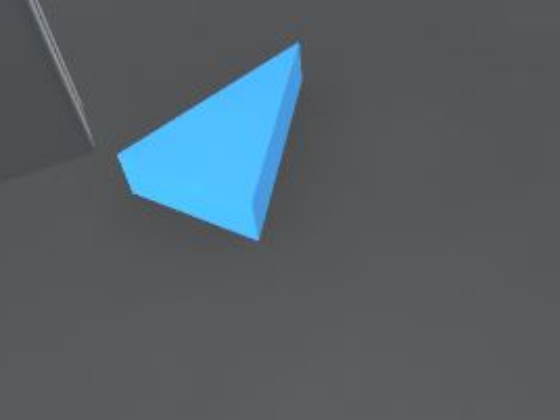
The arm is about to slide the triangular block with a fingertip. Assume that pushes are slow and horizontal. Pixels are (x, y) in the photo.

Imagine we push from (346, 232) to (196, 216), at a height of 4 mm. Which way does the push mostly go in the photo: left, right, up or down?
left

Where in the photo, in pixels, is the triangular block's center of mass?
(231, 145)

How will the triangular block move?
It slides, and turns clockwise by about 45° (seen from above).
